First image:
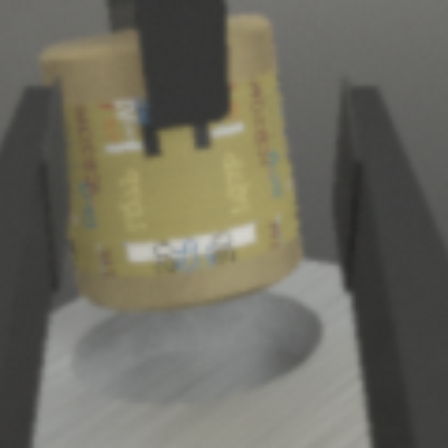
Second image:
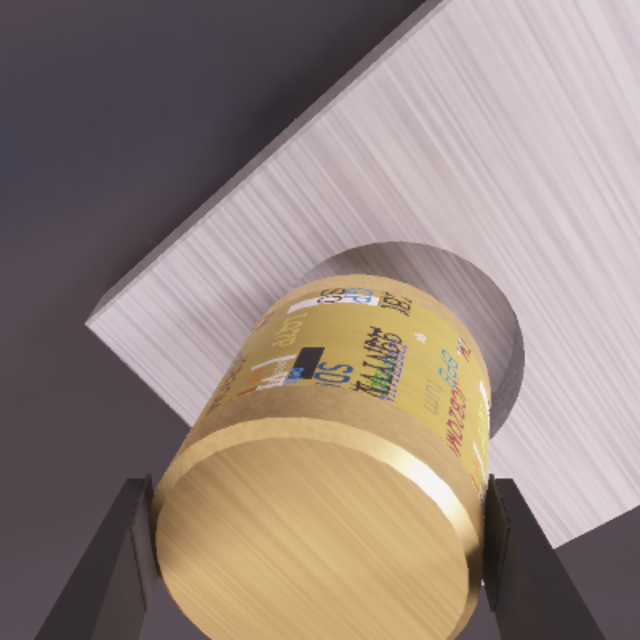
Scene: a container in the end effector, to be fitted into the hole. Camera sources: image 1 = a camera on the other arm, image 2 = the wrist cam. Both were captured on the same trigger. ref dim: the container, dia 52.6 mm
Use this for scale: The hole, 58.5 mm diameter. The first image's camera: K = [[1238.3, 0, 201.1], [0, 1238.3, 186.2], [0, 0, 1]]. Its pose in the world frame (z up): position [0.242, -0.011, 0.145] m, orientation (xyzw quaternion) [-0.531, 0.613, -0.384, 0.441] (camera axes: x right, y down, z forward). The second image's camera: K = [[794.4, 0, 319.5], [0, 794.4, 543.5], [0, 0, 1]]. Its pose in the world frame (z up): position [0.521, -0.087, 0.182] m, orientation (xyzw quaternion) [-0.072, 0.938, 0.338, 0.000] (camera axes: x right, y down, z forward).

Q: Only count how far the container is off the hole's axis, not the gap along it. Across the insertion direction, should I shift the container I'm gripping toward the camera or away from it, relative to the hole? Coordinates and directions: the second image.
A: I should shift it away from the camera.
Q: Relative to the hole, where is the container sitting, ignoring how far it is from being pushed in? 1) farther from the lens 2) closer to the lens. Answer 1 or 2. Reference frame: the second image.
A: 2
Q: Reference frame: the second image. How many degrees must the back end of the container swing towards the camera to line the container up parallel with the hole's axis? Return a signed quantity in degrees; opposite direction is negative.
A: -1
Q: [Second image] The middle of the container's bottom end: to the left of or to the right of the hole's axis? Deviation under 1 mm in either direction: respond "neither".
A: Left
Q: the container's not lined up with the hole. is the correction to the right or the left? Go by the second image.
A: to the right
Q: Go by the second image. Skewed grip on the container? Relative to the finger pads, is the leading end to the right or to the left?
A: Right
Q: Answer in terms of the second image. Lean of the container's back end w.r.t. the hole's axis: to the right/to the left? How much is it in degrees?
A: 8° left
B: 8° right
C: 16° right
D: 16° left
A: A
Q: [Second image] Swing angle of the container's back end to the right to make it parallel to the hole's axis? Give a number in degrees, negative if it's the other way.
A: 8
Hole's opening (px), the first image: (196, 341)
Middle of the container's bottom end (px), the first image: (191, 279)
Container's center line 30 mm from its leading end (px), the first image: (172, 153)
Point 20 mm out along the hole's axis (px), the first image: (185, 261)
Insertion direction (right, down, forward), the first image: [0.13, 0.94, 0.32]
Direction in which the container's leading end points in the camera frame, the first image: [0.15, 0.97, 0.18]
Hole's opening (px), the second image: (390, 374)
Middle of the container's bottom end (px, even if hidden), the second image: (362, 395)
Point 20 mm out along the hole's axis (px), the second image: (392, 420)
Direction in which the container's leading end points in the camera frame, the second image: [0.19, -0.62, 0.76]
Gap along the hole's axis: 0.0128 m
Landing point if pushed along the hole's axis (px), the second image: (362, 367)
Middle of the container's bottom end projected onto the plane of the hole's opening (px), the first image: (198, 329)
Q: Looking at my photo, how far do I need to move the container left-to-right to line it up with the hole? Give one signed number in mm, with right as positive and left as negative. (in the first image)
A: -0.9 mm
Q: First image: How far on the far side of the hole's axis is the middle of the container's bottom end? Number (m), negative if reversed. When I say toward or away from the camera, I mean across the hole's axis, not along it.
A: 0.0064
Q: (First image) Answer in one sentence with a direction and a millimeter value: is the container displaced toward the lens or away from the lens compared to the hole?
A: It is displaced 6.4 mm away from the lens.
